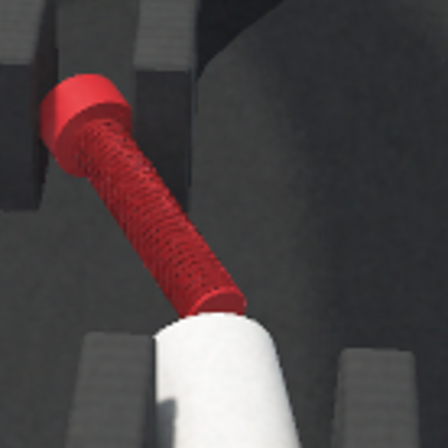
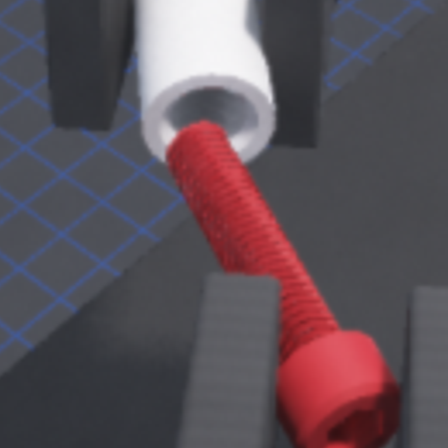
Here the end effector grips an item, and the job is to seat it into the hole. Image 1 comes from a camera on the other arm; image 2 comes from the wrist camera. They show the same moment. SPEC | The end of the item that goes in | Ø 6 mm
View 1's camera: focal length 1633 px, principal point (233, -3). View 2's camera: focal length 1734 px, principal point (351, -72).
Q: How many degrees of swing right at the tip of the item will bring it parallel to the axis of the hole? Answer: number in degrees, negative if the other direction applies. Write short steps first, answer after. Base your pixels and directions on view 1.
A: Tip at (217, 315)
30 mm back along its center line: (89, 128)
If it were straight, that would be at (171, 110)
The difference has a component of 83.5 px left
At about 9.73 px/mm, that's 83.5 / 9.73 = 8.6 mm
Its tail end leans asin(8.6 / 30) = 17° that way, so its tip points right
Answer: -17
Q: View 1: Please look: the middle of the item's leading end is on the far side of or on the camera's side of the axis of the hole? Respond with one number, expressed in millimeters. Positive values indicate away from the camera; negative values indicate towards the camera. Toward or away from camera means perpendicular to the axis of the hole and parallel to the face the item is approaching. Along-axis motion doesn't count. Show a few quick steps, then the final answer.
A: View 1: tip at (217, 315), hole at (206, 363)
View 2: tip at (194, 147), hole at (209, 124)
Let g be the gap along the axis, d the offset away from view 1's camera, and s the offset to the right in view 1
s ≈ 1.8 mm
In view 1 it looks 3.9 mm out along the axis: 0.74 g - 0.67 d + 0.01 s = 3.9
In view 2 it looks 1.9 mm out along the axis: 0.67 g + 0.72 d - 0.2 s = 1.9
Solving: g = 4.4 mm, d = -0.9 mm
Answer: -0.9
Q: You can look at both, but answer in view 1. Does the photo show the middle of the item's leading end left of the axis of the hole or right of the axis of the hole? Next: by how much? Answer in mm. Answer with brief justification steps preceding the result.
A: Tip at (217, 315), hole at (206, 363)
Gap along the axis ≈ 4.4 mm
Pushed straight in, it lands at (226, 351)
Its miss has a component of 21.2 px right
Scale that way ≈ 11.55 px/mm
Offset = 21.2 / 11.55 = 1.8 mm
Answer: right, 1.8 mm
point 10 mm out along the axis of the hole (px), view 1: (190, 283)
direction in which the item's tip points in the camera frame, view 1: [0.45, 0.50, -0.74]
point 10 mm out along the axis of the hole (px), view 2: (218, 200)
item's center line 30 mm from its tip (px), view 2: (335, 396)
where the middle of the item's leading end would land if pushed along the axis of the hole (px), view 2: (191, 114)
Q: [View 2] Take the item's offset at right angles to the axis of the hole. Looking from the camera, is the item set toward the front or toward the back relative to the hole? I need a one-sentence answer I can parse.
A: It is set toward the front.
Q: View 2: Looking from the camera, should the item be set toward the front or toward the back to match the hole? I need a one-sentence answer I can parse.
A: It should be set toward the back.
